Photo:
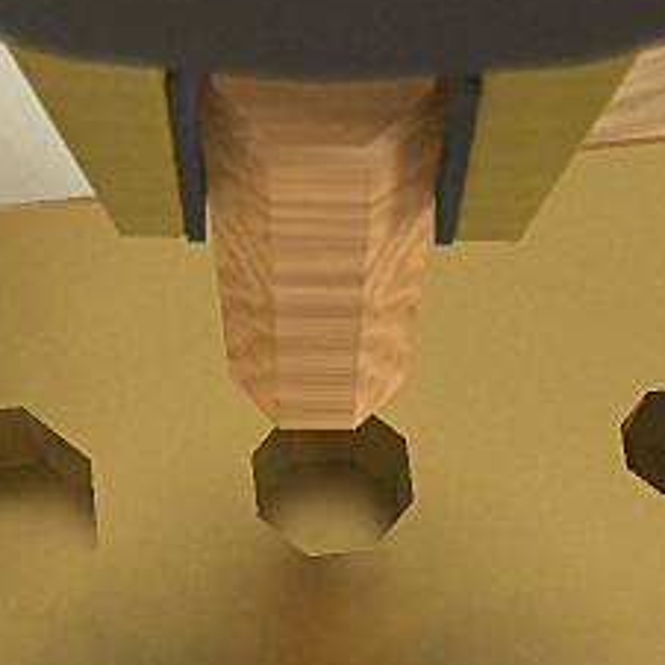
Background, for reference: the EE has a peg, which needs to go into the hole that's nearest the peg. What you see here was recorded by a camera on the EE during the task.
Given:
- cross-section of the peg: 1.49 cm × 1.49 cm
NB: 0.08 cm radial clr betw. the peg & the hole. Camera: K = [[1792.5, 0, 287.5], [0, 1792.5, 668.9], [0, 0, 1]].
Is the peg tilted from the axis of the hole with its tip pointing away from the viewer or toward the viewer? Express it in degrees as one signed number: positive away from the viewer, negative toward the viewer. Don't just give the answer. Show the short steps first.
If it were straight, the peg would be seen about 22° from end-on
It's seen about 22° from end-on
Its back end leans 22 - 22 = 0°
Final answer: 0

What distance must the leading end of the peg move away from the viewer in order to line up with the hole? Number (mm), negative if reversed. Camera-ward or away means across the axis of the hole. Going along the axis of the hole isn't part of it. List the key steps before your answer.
Tip at [318, 350], hole at [332, 477]
Gap along the axis ≈ 35.8 mm
Pushed straight in, it lands at [316, 479]
Its miss has a component of 2.2 px toward the viewer
Scale that way ≈ 9.12 px/mm
Offset = 2.2 / 9.12 = 0.2 mm
Final answer: 0.2

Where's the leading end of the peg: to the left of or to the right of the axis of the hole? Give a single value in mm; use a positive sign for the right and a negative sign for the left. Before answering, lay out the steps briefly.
Tip at [318, 350], hole at [332, 477]
Gap along the axis ≈ 35.8 mm
Pushed straight in, it lands at [316, 479]
Its miss has a component of 16.3 px to the left
Scale that way ≈ 9.53 px/mm
Offset = 16.3 / 9.53 = 1.7 mm
Final answer: -1.7

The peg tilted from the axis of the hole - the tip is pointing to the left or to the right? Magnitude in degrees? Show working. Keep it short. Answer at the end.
Tip at [318, 350]
30 mm back along its center line: [320, 185]
If it were straight, that would be at [320, 185]
The difference has a component of 0.0 px to the left
At about 14.49 px/mm, that's 0.0 / 14.49 = 0.0 mm
Its back end leans asin(0.0 / 30) = 0° that way
Final answer: 0°
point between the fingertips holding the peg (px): [321, 156]
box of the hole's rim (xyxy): [252, 401, 412, 555]
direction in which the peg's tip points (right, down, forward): [0.01, 0.20, 0.98]
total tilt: 0°
